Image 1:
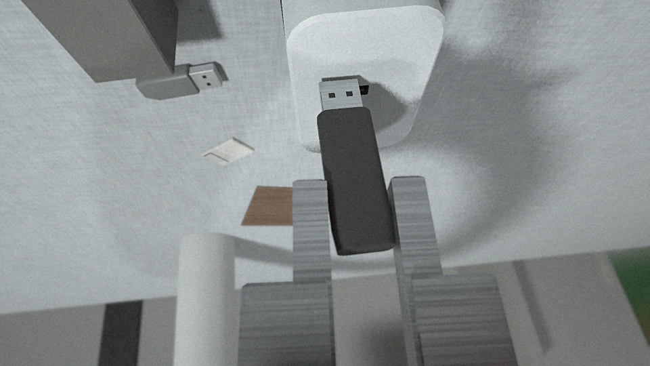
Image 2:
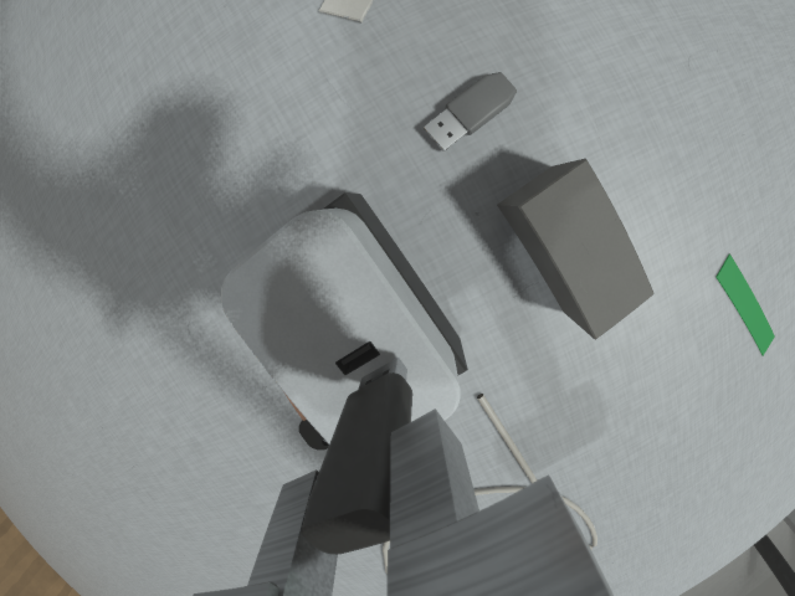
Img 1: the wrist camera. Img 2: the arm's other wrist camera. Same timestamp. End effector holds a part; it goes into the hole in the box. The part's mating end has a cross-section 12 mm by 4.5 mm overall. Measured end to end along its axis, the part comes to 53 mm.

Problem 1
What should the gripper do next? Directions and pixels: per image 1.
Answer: Shift the part 0.003 m right and 0.007 m away from the camera. Then slide it straight in.
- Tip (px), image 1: (337, 84)
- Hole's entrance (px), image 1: (350, 91)
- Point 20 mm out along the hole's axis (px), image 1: (359, 143)
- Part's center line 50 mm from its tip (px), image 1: (364, 239)
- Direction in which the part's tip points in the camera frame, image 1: [-0.12, -0.90, 0.42]
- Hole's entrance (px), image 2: (357, 358)
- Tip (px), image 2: (384, 373)
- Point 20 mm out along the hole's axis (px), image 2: (341, 396)
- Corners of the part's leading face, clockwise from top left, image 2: (361, 377), (398, 356), (408, 369), (370, 389)
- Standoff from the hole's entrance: 0.002 m
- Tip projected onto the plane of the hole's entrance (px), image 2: (385, 369)
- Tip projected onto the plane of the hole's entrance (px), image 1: (336, 78)
